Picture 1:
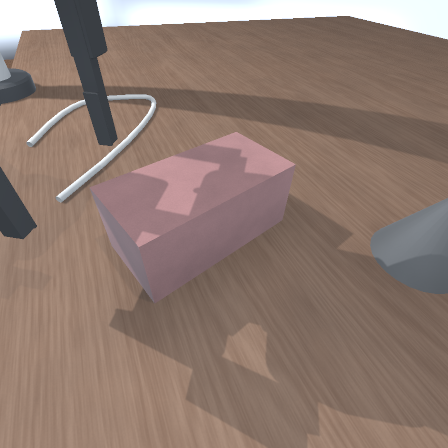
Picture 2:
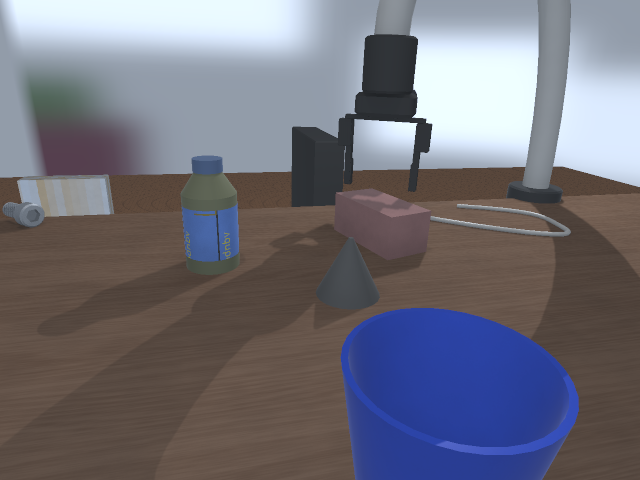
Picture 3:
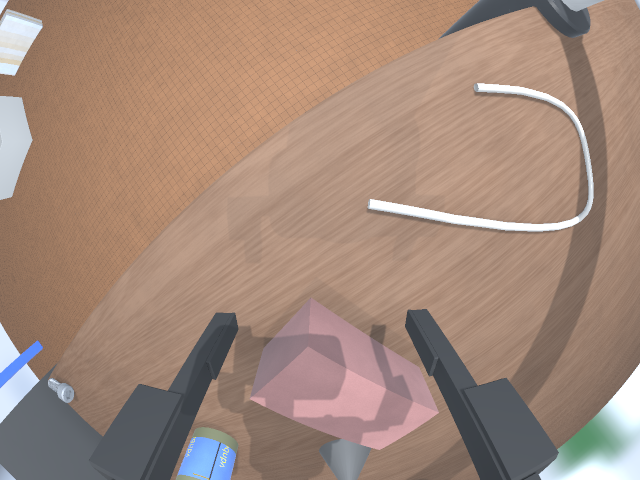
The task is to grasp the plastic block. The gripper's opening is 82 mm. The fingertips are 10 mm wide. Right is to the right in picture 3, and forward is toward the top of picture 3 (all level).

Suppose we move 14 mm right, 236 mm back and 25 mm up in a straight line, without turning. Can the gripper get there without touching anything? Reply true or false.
true
